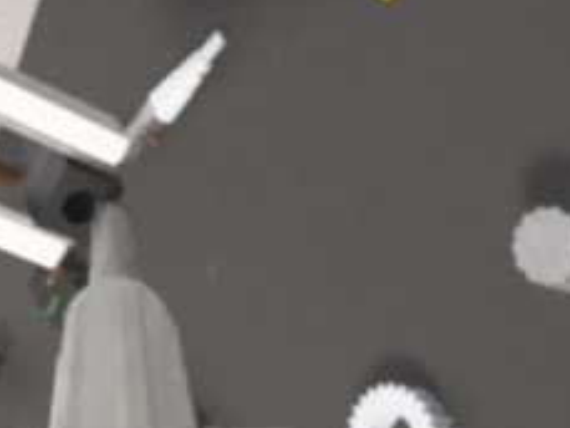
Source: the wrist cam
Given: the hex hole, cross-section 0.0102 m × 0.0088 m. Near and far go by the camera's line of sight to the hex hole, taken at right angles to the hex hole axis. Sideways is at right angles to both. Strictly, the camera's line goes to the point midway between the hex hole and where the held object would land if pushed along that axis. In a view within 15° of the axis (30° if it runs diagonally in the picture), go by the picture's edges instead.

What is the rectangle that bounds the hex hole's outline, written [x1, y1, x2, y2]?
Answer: [60, 190, 99, 224]

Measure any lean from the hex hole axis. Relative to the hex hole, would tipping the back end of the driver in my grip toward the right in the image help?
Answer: Yes

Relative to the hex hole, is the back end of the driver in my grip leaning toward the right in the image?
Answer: No

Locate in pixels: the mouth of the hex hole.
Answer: (80, 207)

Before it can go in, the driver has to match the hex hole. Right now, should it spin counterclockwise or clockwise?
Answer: clockwise

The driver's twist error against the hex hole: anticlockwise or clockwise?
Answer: The twist error is anticlockwise.

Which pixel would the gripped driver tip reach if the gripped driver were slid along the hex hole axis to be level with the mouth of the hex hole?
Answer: (111, 213)

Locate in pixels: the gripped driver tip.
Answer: (112, 216)

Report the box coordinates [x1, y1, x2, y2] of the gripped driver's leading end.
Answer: [96, 200, 129, 232]

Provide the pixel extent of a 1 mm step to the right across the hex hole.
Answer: 4.1

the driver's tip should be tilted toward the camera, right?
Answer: yes

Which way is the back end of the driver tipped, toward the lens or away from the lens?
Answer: Toward the lens

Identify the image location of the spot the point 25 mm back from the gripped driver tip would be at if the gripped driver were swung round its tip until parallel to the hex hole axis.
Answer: (138, 268)

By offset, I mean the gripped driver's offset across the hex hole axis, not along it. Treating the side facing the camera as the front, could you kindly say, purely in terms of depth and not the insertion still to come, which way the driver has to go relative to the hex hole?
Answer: Toward the front

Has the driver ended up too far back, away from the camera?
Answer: Yes

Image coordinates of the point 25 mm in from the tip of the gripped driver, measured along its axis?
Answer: (113, 242)

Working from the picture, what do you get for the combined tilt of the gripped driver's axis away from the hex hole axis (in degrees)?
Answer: 19 degrees
